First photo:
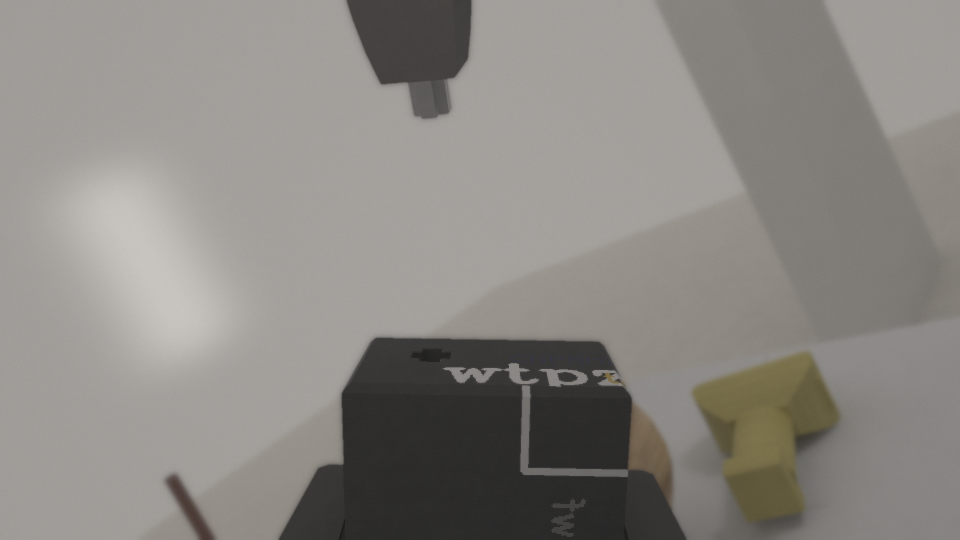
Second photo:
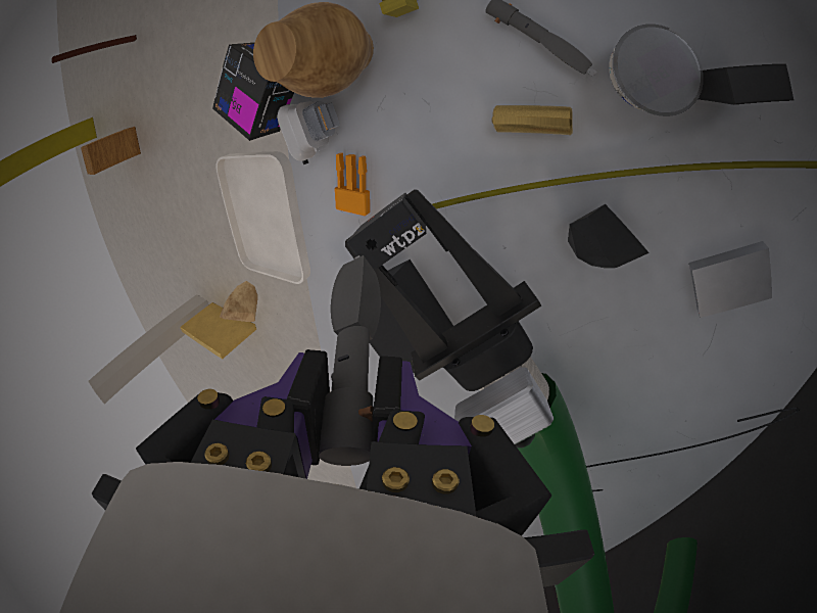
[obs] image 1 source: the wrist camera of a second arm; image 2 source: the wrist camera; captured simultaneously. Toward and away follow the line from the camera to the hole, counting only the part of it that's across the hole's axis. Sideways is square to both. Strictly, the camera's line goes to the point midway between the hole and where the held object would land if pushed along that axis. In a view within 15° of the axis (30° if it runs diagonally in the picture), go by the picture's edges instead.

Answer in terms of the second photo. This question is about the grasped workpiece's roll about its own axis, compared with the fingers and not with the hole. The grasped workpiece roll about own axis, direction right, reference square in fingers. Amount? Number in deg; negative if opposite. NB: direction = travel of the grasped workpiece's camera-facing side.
-31
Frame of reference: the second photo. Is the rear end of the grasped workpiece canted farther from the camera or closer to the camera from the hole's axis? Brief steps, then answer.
Tip at (360, 260)
50 mm back along its center line: (350, 371)
If it were straight, that would be at (327, 319)
The difference has a component of 42.4 px farther from the camera
At about 3.36 px/mm, that's 42.4 / 3.36 = 12.6 mm
Its rear end leans asin(12.6 / 50) = 15° that way, so its tip points closer to the camera
Answer: Farther
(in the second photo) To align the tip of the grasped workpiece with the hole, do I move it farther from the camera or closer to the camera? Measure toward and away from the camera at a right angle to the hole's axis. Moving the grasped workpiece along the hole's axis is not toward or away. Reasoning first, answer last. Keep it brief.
The second photo: tip at (360, 260), hole at (371, 244)
The first photo: tip at (433, 113), hole at (431, 354)
Let g be the gap along the axis, d the offset away from the second photo's camera, and s the offset to the right in the second photo
s ≈ -1.0 mm
In the second photo it looks 7.1 mm out along the axis: 0.27 g + 0.96 d + 0.01 s = 7.1
In the first photo it looks 27.7 mm out along the axis: 0.95 g - 0.11 d - 0.31 s = 27.7
Solving: g = 28.8 mm, d = -0.7 mm
Answer: Farther
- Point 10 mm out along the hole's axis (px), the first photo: (431, 275)
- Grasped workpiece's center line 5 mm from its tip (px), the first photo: (425, 69)
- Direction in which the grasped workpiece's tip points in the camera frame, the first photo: [0.13, 0.86, 0.50]
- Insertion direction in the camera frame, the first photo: [-0.01, 0.98, 0.21]
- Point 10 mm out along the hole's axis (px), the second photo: (368, 250)
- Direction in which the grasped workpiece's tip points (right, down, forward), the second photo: [-0.05, -0.68, 0.73]
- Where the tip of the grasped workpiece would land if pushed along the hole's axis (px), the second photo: (370, 242)
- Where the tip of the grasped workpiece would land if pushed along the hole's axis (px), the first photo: (433, 351)
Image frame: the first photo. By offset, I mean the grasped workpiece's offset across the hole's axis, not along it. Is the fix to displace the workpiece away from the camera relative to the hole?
No
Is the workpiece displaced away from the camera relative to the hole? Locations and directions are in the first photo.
Yes
